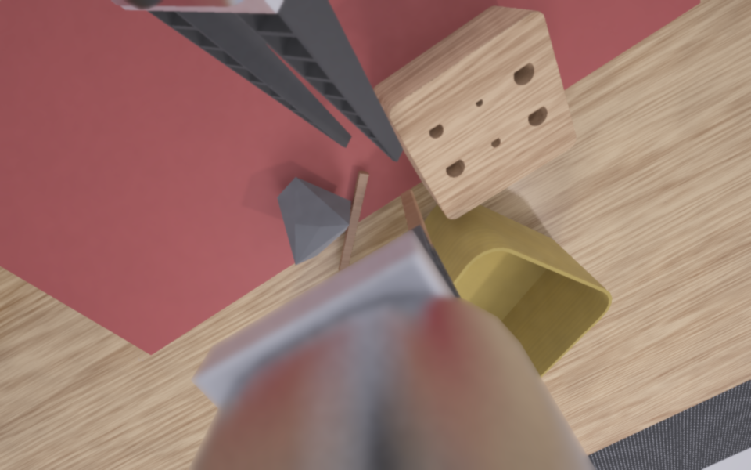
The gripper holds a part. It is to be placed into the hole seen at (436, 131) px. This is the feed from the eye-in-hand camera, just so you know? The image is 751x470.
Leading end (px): (406, 194)
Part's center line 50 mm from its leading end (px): (415, 223)
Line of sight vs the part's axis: 15 degrees
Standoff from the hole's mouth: 0.8 cm
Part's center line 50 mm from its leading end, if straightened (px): (436, 244)
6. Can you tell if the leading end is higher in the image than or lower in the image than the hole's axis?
Lower
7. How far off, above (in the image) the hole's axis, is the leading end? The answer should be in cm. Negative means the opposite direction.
-3.3
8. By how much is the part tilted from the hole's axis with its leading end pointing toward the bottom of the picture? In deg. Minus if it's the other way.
13
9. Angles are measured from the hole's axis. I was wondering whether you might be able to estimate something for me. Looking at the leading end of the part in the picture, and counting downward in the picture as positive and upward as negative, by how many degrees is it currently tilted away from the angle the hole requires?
+13°
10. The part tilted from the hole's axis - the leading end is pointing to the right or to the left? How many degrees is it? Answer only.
Right, 12 degrees
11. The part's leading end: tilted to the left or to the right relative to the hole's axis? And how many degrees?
Right, 12 degrees
